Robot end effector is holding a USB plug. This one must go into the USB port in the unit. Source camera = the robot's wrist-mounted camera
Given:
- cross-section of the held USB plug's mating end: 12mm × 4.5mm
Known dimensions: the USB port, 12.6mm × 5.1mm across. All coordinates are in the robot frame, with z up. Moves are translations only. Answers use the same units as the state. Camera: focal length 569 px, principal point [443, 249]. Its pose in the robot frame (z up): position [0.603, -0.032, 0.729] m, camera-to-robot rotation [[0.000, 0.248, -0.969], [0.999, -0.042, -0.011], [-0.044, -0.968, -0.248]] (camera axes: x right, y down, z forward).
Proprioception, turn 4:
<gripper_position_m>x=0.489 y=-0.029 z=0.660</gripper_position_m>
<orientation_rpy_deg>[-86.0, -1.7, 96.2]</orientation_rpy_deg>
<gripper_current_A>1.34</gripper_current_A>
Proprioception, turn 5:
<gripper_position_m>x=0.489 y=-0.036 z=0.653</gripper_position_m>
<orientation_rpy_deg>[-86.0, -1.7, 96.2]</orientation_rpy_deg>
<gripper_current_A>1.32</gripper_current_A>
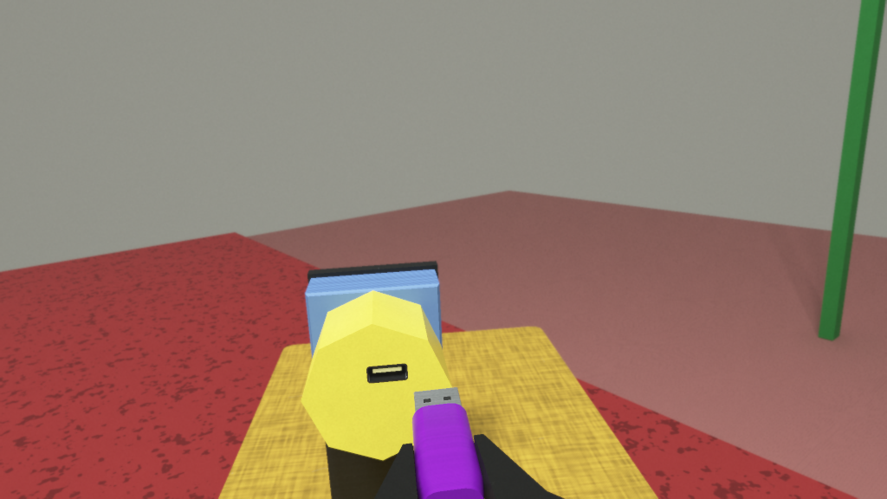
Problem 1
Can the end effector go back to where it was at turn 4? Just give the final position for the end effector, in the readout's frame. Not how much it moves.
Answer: x=0.489 y=-0.029 z=0.660

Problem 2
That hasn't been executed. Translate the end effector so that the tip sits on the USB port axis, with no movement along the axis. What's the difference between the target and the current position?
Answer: x=0.001 y=-0.013 z=-0.009
